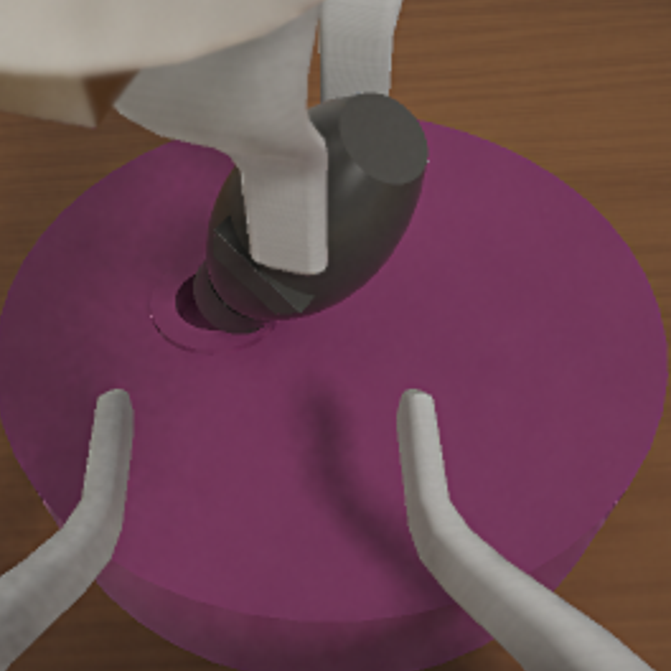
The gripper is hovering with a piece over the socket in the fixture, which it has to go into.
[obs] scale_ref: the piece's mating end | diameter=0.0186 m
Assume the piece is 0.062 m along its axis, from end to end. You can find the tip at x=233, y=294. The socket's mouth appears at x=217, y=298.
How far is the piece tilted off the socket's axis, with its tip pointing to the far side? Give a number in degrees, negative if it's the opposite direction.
25
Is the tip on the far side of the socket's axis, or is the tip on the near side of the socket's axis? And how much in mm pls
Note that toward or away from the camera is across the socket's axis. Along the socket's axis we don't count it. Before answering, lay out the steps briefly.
Tip at x=233, y=294, socket at x=217, y=298
Gap along the axis ≈ 5.9 mm
Pushed straight in, it lands at x=236, y=313
Its miss has a component of 17.7 px to the near side
Scale that way ≈ 3.3 px/mm
Offset = 17.7 / 3.3 = 5.4 mm
=> near side, 5.4 mm
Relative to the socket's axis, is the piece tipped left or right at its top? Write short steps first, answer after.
Tip at x=233, y=294
50 mm back along its center line: x=345, y=178
If it were straight, that would be at x=205, y=79
The difference has a component of 120.5 px right
At about 6.34 px/mm, that's 120.5 / 6.34 = 19.0 mm
Its top leans asin(19.0 / 50) = 22° that way, so its tip points left
=> right
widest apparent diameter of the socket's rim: 84 px
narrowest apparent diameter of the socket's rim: 61 px
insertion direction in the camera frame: [0.06, 0.61, 0.79]
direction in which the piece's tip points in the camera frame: [-0.38, 0.27, 0.89]
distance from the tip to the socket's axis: 6.5 mm
